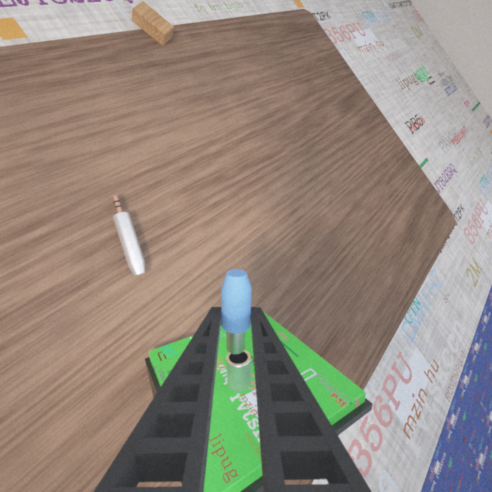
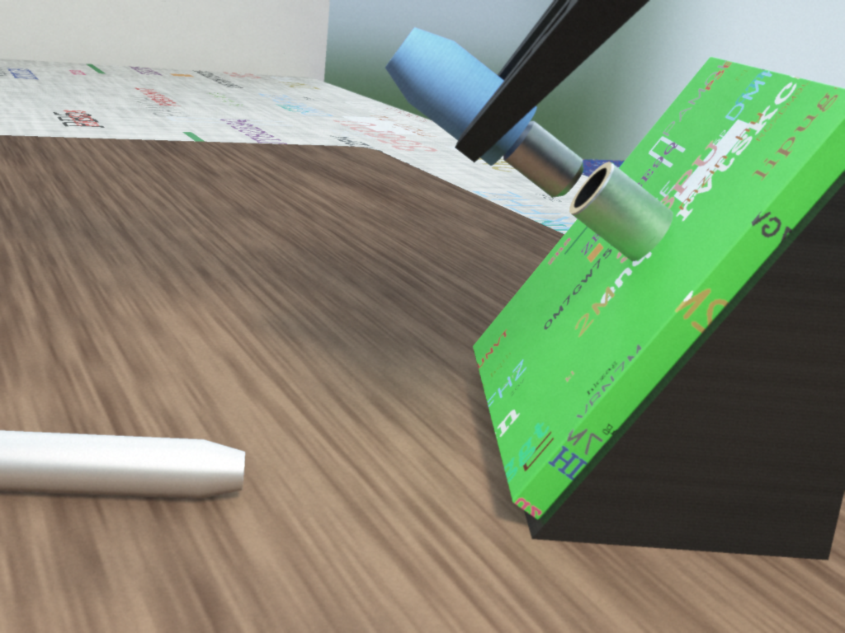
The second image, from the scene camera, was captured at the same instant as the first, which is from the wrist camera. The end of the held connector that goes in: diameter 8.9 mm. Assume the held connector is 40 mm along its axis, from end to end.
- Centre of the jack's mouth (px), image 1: (238, 357)
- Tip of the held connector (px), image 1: (235, 350)
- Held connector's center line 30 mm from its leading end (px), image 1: (236, 293)
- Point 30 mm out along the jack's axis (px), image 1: (236, 302)
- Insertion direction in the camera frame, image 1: [0.01, 0.95, 0.31]
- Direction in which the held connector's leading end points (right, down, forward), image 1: [-0.02, 0.96, 0.28]
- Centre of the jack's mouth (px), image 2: (590, 187)
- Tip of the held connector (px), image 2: (572, 182)
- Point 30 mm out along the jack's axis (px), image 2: (463, 88)
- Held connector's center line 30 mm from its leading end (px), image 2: (443, 81)
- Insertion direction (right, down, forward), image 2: [0.79, 0.57, 0.21]
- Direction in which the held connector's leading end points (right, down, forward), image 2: [0.79, 0.58, 0.17]
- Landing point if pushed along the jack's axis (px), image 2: (586, 194)
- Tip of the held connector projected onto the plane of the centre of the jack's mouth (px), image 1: (235, 356)

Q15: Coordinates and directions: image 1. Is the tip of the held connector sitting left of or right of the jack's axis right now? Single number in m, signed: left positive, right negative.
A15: 0.001

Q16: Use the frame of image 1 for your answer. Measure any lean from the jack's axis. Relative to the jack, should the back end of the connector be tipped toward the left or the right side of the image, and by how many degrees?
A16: Toward the left side, 2 degrees

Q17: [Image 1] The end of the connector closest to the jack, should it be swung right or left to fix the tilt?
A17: It should be swung right.

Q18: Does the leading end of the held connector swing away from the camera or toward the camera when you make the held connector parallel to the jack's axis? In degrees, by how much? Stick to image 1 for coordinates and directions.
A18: Away, 1 degree

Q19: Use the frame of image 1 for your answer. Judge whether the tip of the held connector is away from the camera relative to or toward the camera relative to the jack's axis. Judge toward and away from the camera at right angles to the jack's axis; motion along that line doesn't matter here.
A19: Away
